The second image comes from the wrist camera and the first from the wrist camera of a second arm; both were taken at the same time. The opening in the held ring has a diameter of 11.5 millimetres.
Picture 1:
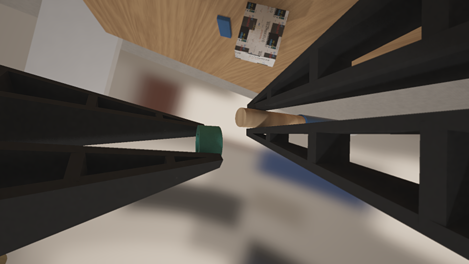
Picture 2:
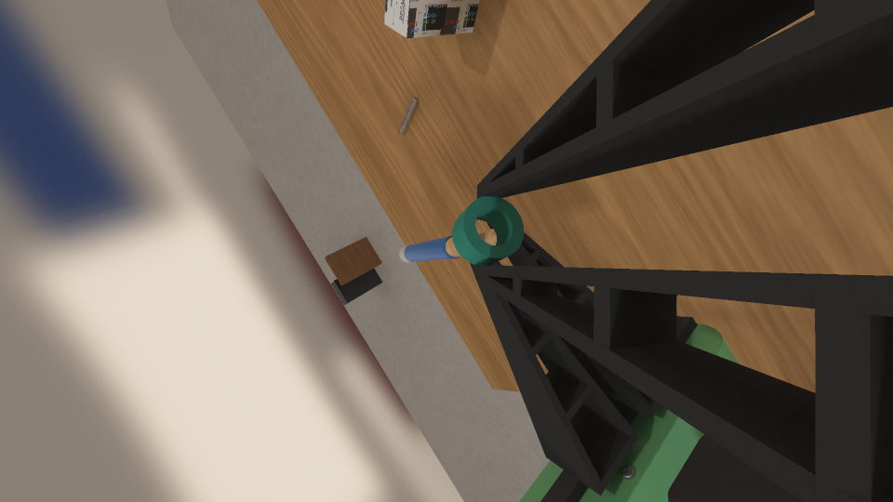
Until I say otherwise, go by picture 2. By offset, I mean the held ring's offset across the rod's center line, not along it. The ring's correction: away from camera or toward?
Away from the camera.
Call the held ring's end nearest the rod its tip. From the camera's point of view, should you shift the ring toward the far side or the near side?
The far side
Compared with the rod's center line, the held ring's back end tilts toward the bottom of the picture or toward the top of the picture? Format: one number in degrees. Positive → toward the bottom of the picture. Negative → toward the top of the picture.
-12
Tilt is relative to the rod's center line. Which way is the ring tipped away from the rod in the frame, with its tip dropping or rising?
dropping
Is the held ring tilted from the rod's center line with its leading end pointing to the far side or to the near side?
far side
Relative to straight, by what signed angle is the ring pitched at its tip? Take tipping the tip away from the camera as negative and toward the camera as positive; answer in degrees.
-6°
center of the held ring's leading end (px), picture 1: [218, 144]
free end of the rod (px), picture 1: [240, 117]
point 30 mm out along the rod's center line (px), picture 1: [179, 110]
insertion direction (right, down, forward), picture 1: [0.85, 0.03, 0.53]
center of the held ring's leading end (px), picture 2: [480, 237]
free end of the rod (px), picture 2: [510, 238]
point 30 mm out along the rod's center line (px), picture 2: [575, 229]
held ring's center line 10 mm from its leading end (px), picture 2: [493, 227]
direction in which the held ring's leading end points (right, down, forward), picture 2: [-0.28, 0.23, 0.93]
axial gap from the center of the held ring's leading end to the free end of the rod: 7 mm
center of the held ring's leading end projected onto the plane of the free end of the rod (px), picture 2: [469, 239]
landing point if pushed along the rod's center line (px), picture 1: [229, 144]
